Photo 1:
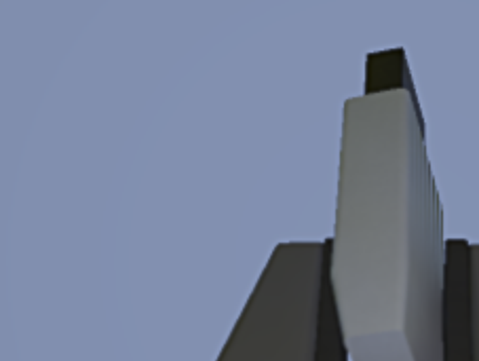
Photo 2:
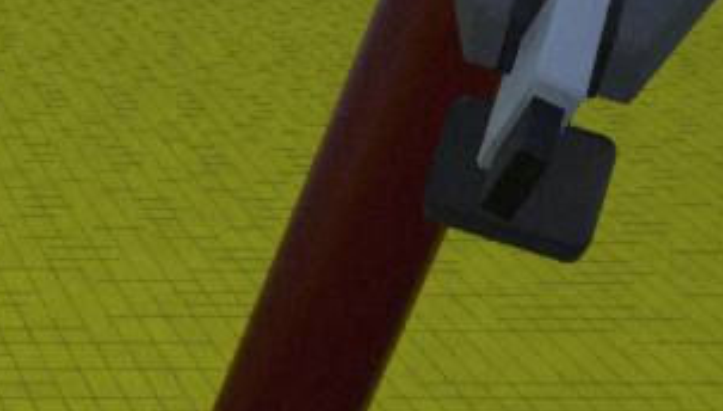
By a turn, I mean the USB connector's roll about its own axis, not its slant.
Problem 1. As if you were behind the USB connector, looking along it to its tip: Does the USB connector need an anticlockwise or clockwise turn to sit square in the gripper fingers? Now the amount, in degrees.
Clockwise, 13°

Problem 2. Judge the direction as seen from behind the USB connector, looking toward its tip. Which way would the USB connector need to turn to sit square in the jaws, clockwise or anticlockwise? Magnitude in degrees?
Clockwise, 13°

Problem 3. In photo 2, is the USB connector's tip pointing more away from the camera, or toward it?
Toward

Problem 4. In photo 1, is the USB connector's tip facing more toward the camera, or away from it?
Away

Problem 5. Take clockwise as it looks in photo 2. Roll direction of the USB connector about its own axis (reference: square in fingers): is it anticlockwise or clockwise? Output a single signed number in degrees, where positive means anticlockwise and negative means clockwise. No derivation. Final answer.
-13

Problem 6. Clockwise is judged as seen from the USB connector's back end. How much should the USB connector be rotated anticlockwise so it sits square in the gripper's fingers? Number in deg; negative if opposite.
-13
